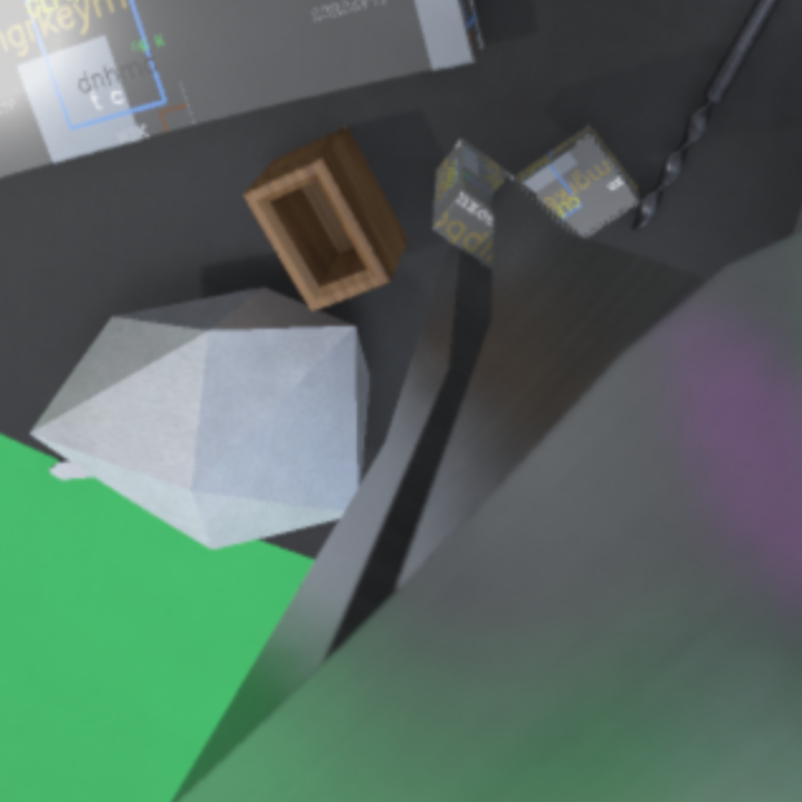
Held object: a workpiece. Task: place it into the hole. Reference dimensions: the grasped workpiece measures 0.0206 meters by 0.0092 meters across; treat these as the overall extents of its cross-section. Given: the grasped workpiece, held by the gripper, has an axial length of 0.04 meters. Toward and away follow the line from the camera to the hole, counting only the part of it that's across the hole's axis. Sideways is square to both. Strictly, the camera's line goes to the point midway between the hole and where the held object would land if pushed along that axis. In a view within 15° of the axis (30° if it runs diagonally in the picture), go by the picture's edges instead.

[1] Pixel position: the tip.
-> [486, 181]
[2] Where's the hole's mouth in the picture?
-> [316, 239]
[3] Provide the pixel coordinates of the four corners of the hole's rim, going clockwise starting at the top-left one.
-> [266, 204], [314, 183], [365, 273], [317, 291]
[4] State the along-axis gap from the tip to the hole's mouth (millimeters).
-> 1
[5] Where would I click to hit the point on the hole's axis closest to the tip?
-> [314, 241]
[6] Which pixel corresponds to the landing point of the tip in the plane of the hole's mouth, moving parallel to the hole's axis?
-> [487, 179]
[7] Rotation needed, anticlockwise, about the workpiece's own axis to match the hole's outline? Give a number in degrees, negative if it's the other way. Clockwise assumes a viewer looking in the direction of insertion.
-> -27
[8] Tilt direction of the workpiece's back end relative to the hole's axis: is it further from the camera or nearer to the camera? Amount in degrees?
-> 9 degrees nearer
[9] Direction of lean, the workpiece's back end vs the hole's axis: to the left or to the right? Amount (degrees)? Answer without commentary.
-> 4 degrees right
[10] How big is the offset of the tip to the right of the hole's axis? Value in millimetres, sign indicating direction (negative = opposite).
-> 30
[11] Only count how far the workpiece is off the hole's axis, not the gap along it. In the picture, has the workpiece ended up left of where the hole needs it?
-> No
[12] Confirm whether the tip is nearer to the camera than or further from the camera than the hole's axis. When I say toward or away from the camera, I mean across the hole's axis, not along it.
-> Nearer
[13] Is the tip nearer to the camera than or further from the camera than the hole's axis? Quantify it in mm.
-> 33 mm nearer
